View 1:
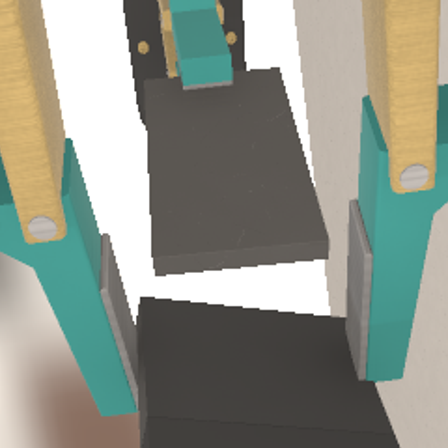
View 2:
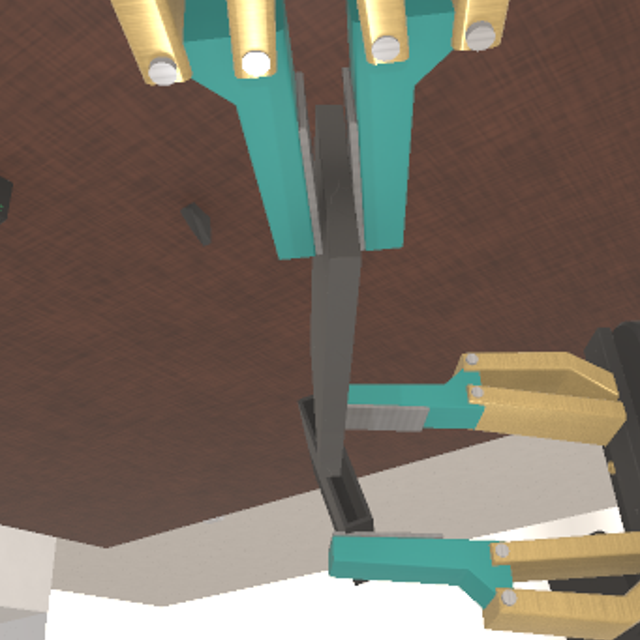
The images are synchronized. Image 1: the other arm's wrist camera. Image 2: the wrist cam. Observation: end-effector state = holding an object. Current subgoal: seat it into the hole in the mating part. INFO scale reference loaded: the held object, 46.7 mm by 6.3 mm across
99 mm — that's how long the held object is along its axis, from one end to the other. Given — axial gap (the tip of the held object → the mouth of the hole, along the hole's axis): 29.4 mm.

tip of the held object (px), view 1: (241, 259)

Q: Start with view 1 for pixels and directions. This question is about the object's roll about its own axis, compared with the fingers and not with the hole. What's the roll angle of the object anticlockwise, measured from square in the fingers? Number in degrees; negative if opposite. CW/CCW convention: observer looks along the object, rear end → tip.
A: 0.1
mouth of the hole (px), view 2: (333, 456)
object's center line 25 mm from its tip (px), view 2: (326, 364)

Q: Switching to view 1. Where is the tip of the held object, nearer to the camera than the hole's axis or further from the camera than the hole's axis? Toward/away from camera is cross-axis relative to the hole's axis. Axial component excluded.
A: further

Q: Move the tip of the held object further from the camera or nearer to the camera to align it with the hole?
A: nearer
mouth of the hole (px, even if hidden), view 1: (243, 324)
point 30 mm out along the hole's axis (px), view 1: (228, 257)
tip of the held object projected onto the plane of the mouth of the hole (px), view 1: (257, 323)

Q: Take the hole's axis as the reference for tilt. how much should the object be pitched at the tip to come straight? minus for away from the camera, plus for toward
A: +5.9°

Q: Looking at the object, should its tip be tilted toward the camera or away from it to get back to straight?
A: toward
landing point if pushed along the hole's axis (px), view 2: (331, 447)
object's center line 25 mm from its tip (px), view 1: (232, 204)
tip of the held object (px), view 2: (324, 407)

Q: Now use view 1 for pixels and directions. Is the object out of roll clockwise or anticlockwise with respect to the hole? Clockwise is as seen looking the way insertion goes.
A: clockwise

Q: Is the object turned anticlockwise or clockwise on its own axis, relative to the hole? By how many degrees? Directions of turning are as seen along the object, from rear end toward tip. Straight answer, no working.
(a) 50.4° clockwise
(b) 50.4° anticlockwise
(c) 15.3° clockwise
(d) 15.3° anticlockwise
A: c

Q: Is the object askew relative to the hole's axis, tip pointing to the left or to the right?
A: left

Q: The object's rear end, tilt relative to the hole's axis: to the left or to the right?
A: right
